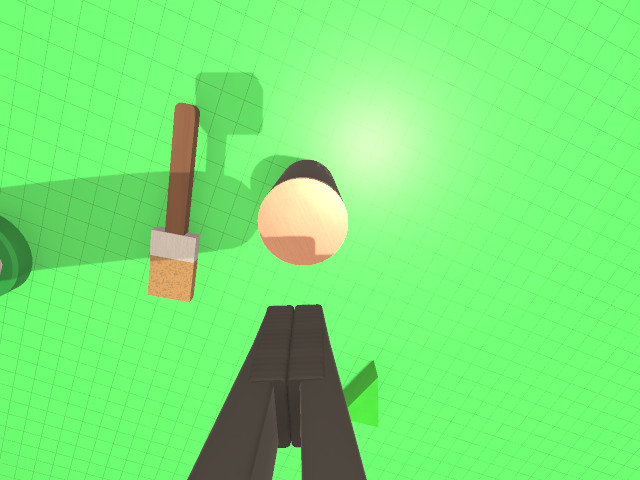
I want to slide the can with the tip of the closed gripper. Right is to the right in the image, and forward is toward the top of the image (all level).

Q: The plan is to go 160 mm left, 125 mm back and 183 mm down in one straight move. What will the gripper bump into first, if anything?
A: Nothing
